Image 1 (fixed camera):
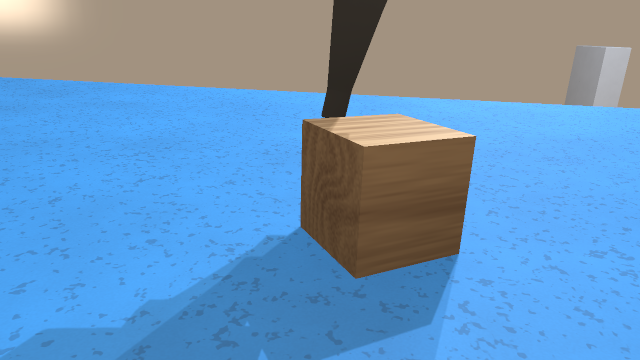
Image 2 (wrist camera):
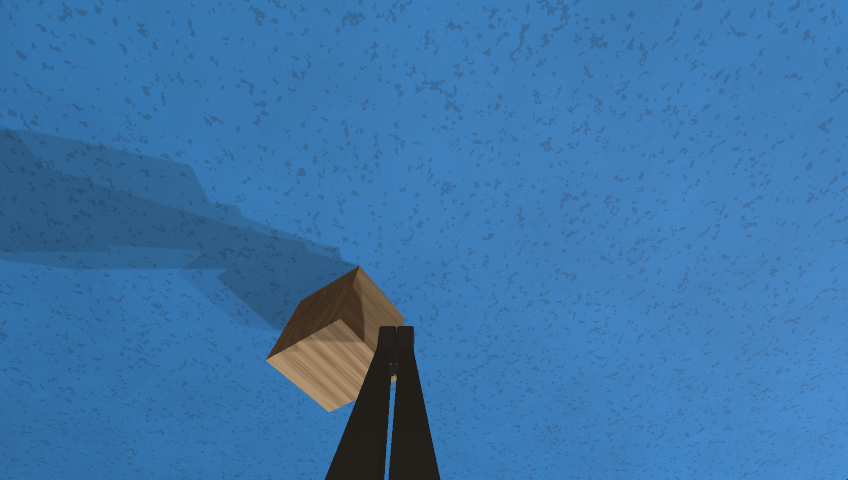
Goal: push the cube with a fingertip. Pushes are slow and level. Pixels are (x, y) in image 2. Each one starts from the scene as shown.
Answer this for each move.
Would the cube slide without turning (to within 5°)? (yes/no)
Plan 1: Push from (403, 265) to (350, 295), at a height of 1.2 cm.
no
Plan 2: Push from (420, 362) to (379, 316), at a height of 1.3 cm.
no
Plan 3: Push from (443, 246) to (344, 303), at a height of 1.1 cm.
no
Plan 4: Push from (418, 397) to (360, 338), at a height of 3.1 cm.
no
